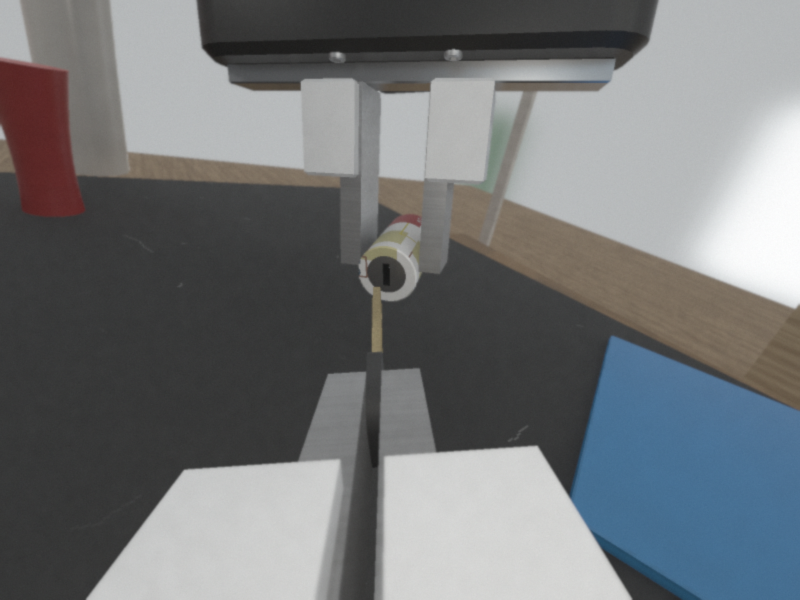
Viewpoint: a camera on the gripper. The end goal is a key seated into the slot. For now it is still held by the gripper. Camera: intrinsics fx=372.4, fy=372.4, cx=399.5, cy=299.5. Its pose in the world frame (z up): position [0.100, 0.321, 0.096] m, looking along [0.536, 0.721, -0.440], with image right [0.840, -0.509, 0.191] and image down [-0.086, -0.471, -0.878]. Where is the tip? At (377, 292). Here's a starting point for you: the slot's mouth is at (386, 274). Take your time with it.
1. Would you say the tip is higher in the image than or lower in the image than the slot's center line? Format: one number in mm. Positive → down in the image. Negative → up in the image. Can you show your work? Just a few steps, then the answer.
Tip at (377, 292), slot at (386, 274)
Gap along the axis ≈ 16.8 mm
Pushed straight in, it lands at (392, 269)
Its miss has a component of 5.8 px up in the image
Scale that way ≈ 2.66 px/mm
Offset = 5.8 / 2.66 = 2.2 mm
Answer: -2.2
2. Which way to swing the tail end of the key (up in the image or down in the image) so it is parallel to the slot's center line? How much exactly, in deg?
Up, 6°
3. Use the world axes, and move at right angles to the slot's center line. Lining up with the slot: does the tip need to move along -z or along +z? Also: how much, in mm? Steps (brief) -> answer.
Move right ≈ -2.2 mm, along [0.69, -0.71, 0.17]
Move down in the image ≈ 2.2 mm, along [0.19, -0.05, -0.98]
z: -2.2 × 0.17 + 2.2 × -0.98 = -2.5 mm
Answer: -z, 2.5 mm
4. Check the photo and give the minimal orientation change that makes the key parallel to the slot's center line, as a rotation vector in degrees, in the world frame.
[-1, 3, -18]
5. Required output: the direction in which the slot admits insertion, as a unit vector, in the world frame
[0.70, 0.70, 0.10]
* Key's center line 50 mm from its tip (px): (377, 439)
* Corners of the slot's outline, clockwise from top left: (382, 263), (389, 263), (390, 285), (383, 285)
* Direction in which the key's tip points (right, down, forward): [-0.05, -0.58, 0.81]
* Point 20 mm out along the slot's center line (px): (367, 302)
